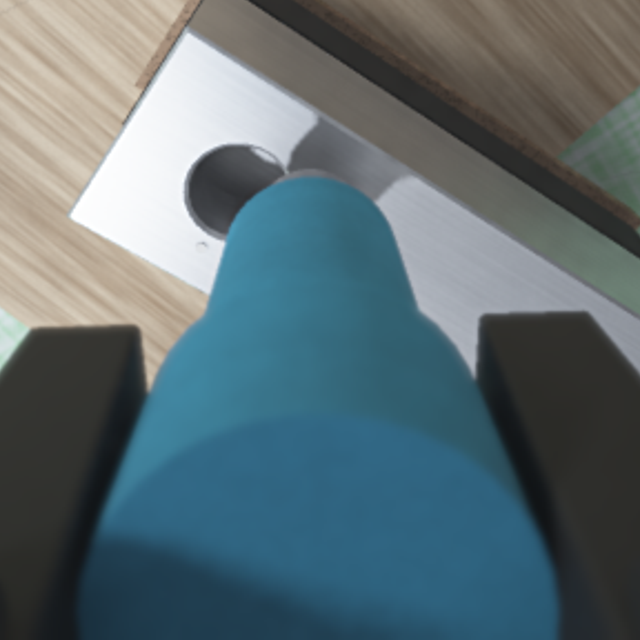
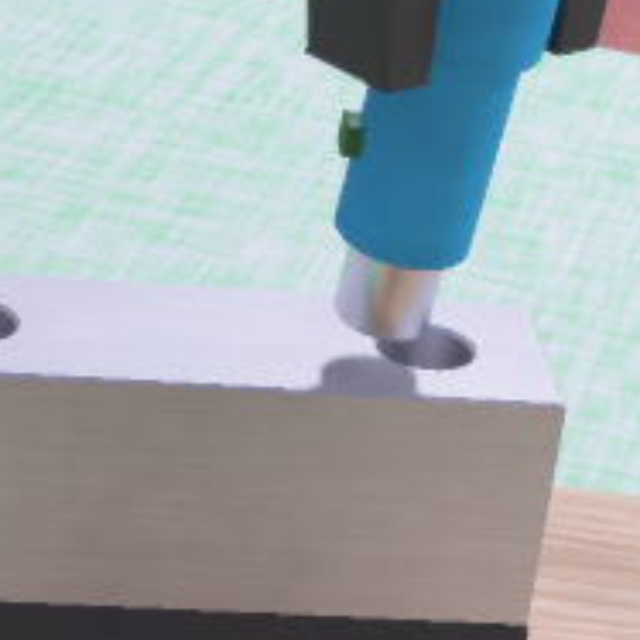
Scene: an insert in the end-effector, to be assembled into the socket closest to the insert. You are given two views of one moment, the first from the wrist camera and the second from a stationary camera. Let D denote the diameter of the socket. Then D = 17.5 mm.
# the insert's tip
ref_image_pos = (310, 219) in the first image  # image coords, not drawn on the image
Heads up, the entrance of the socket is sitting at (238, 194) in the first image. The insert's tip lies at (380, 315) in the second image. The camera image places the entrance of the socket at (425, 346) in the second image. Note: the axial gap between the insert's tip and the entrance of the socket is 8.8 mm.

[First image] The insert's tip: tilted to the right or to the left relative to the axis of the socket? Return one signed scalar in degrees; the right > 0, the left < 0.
+1.3

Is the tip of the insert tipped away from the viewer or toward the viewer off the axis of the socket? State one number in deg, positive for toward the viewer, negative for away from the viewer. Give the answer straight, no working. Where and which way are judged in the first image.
-8.3
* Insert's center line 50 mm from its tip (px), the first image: (313, 402)
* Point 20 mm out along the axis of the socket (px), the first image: (228, 255)
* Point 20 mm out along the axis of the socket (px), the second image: (440, 244)
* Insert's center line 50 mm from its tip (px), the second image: (449, 59)
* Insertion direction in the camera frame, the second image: [-0.11, 0.83, 0.54]
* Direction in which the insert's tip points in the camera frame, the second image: [-0.21, 0.76, 0.62]
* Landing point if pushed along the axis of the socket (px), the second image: (374, 359)
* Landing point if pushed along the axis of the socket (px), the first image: (309, 195)

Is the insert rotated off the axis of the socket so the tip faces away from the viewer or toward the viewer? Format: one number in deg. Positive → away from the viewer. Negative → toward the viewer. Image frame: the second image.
+5.5

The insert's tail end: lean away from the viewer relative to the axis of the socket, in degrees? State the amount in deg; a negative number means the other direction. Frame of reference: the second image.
-5.5
